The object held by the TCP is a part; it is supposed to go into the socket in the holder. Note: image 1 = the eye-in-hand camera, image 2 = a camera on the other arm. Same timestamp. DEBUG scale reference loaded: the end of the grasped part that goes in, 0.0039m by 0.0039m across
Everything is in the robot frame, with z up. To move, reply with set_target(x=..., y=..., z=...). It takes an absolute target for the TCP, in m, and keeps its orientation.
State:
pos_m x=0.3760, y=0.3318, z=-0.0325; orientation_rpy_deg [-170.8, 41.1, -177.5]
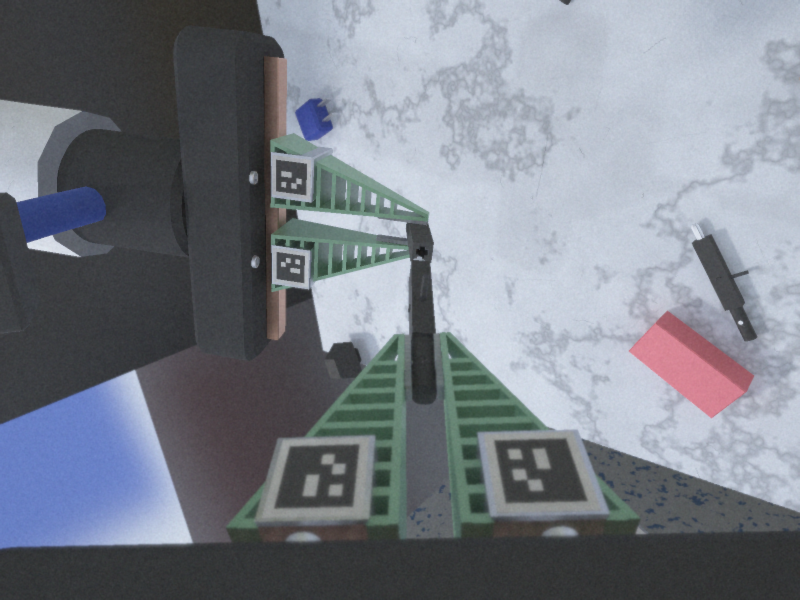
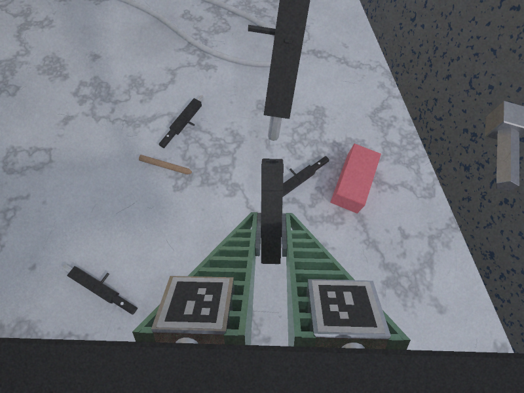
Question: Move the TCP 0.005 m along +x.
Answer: set_target(x=0.3810, y=0.3318, z=-0.0325)
